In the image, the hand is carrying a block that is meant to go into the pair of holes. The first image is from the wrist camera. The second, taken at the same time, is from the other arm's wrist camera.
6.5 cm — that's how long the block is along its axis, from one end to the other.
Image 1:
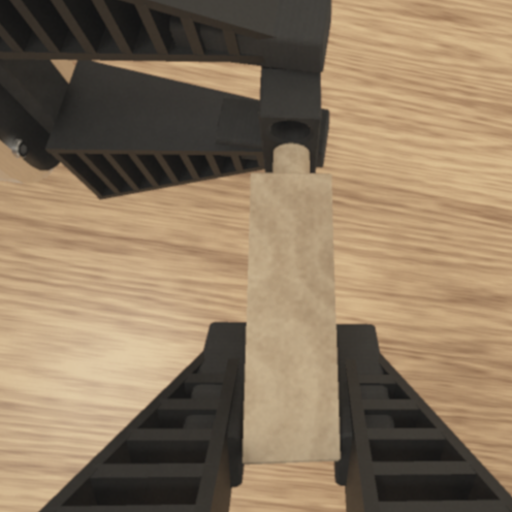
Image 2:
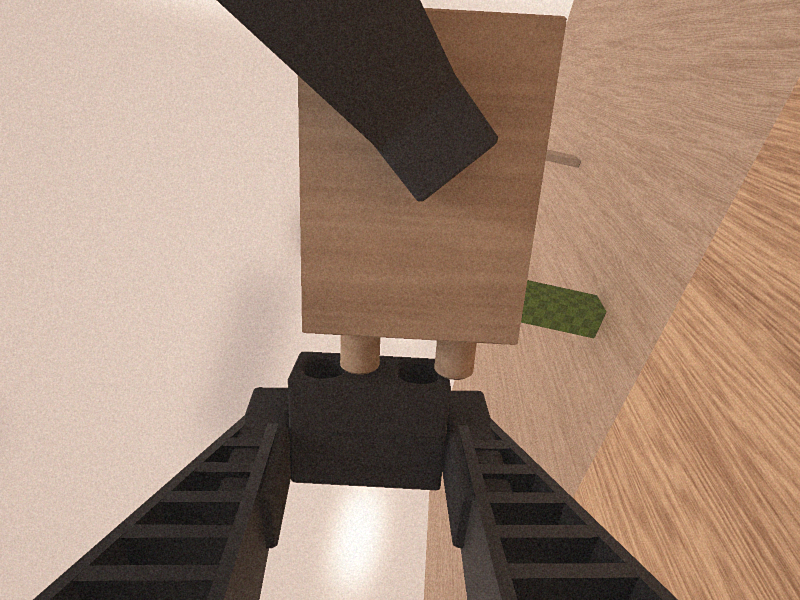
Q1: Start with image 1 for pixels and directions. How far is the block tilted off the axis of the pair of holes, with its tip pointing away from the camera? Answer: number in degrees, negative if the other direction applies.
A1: 0
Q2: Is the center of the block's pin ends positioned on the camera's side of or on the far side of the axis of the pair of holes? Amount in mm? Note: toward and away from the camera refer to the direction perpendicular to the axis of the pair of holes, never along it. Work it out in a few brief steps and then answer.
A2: Image 1: tip at (291, 169), pair of holes at (290, 154)
Image 2: tip at (406, 369), pair of holes at (371, 368)
Let g be the gap along the axis, d the offset away from image 1's camera, and s the offset to the right in image 1
s ≈ 0.3 mm
In image 1 it looks 3.6 mm out along the axis: 0.88 g + 0.47 d = 3.6
In image 2 it looks 7.4 mm across the axis (right is positive): 1.0 d + 0.07 s = 7.4
Solving: g = 0.1 mm, d = 7.4 mm
Answer: 7.4 mm to the far side
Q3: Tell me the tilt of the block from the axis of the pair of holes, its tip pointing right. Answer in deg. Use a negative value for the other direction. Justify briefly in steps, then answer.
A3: Tip at (291, 169)
50 mm back along its center line: (291, 378)
If it were straight, that would be at (287, 378)
The difference has a component of 4.2 px right
At about 4.63 px/mm, that's 4.2 / 4.63 = 0.9 mm
Its back end leans asin(0.9 / 50) = 1° that way, so its tip points left
Answer: -1
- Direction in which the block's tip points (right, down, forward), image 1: [-0.03, -0.95, 0.32]
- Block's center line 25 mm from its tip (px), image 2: (414, 253)
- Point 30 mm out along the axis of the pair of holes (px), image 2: (376, 227)
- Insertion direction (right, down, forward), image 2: [-0.05, 0.93, 0.36]
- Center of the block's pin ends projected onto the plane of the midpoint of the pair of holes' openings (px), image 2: (406, 369)
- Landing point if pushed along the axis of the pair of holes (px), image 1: (291, 168)
